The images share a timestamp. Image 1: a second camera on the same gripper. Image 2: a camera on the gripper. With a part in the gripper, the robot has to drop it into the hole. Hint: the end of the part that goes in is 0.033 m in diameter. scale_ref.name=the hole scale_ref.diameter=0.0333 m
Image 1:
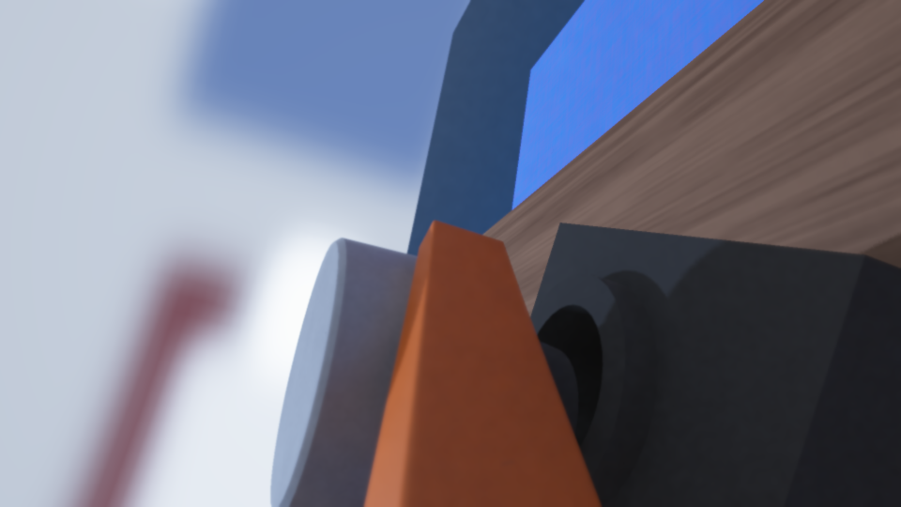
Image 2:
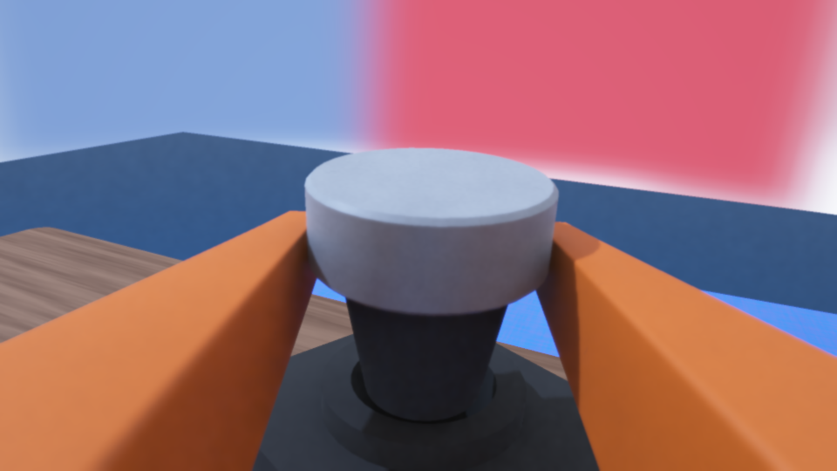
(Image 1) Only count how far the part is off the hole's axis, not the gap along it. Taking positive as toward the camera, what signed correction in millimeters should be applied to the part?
-3.6 mm
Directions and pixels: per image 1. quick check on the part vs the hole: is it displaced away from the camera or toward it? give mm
toward the camera, 3.6 mm
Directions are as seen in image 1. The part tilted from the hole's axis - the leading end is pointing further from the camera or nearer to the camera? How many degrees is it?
further, 1.4°
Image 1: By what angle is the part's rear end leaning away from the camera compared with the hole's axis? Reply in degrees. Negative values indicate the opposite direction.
-1.4
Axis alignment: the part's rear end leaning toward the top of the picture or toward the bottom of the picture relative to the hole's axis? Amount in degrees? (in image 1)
down, 2.8°
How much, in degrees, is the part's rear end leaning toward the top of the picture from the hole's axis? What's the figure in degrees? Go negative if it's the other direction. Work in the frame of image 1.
-2.8
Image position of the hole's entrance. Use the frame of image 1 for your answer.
(555, 385)
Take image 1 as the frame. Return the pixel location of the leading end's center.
(542, 412)
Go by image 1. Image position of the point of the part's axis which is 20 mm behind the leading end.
(445, 394)
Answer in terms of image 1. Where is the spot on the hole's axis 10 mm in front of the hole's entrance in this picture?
(510, 373)
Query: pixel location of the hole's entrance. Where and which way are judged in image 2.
(423, 377)
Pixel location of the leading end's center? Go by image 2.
(422, 381)
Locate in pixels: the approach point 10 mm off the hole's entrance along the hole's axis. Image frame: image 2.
(425, 338)
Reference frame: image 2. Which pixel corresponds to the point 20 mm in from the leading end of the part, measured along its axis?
(426, 299)
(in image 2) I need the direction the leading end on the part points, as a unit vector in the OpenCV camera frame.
[-0.03, 0.93, 0.38]
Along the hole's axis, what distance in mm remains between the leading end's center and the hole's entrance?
3.2 mm
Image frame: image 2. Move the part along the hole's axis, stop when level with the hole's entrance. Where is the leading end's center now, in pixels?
(422, 394)
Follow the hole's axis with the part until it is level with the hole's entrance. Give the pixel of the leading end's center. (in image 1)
(557, 416)
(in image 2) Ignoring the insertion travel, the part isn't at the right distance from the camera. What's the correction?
Move it farther from the camera.
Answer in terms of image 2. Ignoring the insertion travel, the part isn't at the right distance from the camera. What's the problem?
It's too close to the camera.
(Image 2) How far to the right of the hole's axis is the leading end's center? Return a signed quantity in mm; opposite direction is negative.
-0.2
